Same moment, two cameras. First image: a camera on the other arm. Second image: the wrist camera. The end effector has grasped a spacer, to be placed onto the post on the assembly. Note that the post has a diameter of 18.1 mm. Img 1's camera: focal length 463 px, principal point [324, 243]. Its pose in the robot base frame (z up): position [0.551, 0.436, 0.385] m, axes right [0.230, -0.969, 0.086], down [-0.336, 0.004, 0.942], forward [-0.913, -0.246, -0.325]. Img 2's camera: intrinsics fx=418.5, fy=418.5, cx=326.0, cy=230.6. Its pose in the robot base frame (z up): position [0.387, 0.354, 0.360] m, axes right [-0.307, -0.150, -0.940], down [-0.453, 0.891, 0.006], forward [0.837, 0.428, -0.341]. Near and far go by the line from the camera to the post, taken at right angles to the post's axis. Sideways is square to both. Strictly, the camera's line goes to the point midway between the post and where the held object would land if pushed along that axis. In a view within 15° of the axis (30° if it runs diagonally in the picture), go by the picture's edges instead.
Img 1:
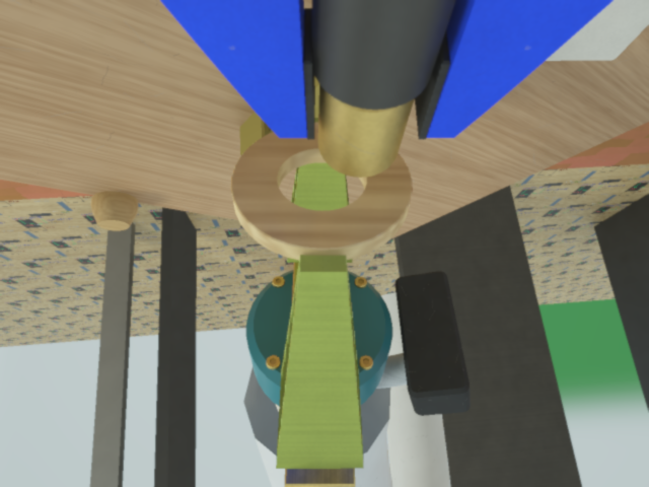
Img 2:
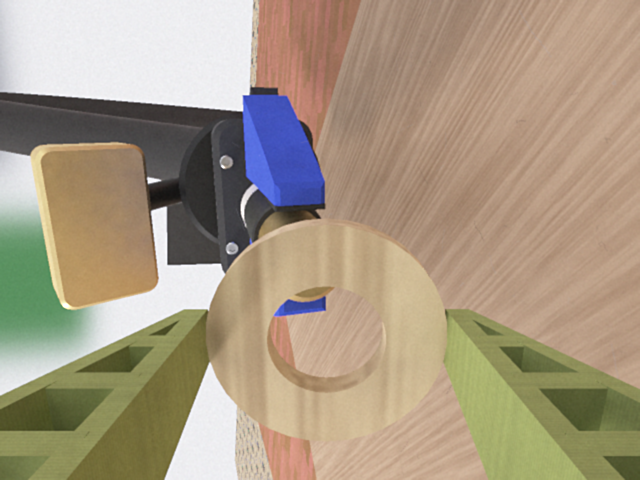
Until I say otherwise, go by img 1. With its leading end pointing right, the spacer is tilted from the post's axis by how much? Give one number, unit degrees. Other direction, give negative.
-2.0
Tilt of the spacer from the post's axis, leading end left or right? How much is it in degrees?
left, 2.0 deg
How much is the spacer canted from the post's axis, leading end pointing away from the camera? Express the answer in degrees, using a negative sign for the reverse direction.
15.1
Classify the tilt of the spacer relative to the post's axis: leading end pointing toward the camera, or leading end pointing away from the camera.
away
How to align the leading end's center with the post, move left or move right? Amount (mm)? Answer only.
right, 7.8 mm
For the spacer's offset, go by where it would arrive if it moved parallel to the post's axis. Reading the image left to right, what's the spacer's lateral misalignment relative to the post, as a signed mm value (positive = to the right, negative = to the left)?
-7.8 mm
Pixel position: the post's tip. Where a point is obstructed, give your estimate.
[357, 147]
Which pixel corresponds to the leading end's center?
[322, 177]
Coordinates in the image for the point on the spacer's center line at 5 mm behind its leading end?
[321, 191]
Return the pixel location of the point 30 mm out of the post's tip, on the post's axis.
[347, 208]
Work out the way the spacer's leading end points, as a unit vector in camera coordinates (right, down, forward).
[0.02, -0.62, -0.78]
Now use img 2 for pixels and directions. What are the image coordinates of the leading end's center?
[326, 328]
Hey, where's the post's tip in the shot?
[309, 268]
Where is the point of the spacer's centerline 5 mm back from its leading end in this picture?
[326, 341]
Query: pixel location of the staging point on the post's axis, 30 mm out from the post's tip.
[351, 334]
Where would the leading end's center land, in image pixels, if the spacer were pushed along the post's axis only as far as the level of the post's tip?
[311, 299]
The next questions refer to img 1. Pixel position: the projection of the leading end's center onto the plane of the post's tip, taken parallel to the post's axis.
[323, 145]
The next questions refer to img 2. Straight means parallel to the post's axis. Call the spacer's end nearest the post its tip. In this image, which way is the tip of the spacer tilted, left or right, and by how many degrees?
Right, 13.2 degrees
